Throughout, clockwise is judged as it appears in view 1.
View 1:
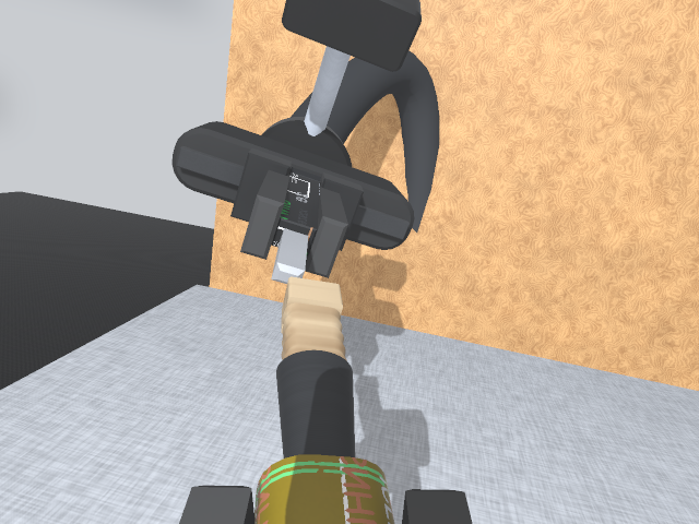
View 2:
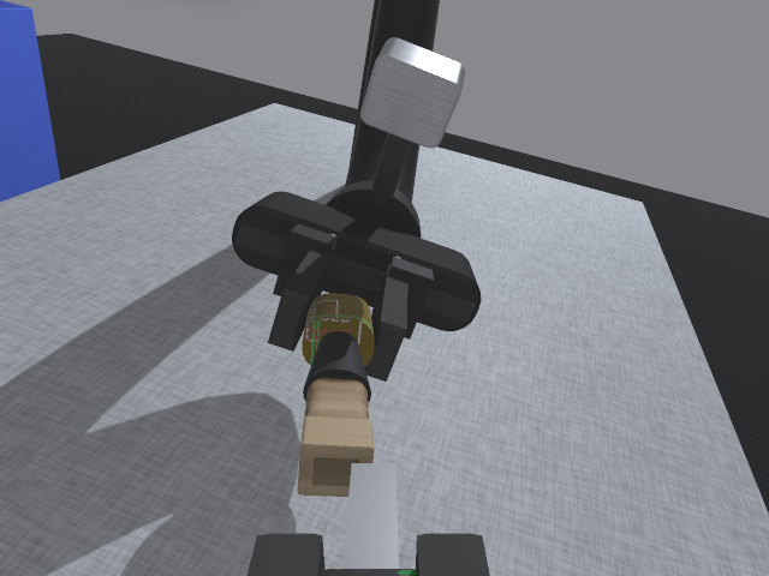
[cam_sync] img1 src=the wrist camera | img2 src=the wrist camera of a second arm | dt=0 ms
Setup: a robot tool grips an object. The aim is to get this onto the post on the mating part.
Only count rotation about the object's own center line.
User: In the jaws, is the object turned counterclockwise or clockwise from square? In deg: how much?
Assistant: Clockwise, 13 degrees
